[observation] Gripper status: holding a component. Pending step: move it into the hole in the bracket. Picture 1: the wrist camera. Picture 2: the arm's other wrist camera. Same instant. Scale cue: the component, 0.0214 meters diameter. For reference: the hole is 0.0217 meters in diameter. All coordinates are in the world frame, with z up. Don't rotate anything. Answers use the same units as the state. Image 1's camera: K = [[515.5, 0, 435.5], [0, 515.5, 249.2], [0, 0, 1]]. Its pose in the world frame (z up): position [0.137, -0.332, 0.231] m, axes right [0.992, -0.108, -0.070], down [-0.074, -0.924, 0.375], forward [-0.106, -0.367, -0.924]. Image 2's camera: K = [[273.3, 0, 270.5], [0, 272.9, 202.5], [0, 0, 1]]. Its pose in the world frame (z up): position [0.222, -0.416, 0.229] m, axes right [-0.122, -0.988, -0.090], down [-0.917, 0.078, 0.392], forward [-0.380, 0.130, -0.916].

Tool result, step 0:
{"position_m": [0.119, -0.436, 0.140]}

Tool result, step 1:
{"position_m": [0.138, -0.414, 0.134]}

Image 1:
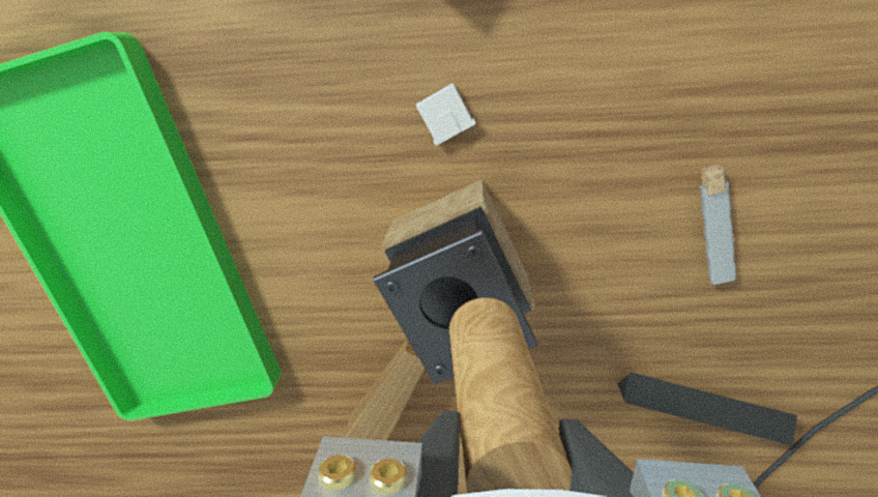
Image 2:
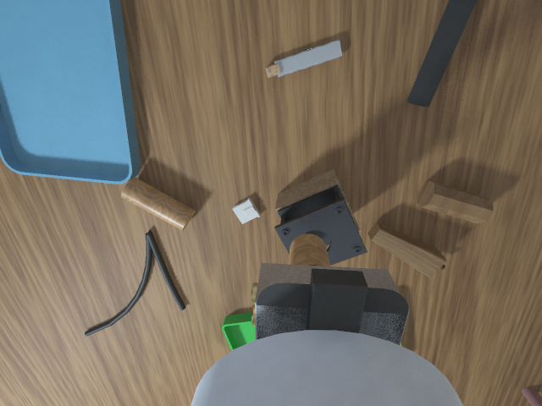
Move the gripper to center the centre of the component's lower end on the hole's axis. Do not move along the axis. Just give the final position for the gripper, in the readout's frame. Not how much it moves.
[0.125, -0.419, 0.134]
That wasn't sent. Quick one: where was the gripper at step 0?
[0.119, -0.436, 0.140]
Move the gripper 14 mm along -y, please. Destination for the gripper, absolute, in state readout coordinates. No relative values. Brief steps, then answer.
Now at [0.138, -0.414, 0.134]
Move by [0.000, -0.014, 0.000]
x: 0.138 + 0.000 = 0.138
y: -0.414 - 0.014 = -0.428
z: 0.134 + 0.000 = 0.134
Answer: [0.138, -0.428, 0.134]
